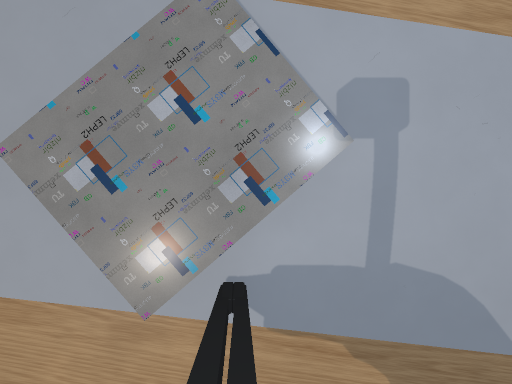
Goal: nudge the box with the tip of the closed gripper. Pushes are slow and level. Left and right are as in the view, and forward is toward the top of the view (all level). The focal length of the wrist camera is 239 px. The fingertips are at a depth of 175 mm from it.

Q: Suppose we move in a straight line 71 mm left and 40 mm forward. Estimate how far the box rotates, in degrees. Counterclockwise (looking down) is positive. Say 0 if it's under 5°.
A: -24

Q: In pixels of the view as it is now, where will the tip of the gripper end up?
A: (134, 233)

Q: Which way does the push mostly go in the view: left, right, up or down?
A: left

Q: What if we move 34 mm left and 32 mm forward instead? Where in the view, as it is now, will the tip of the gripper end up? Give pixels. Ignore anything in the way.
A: (186, 244)
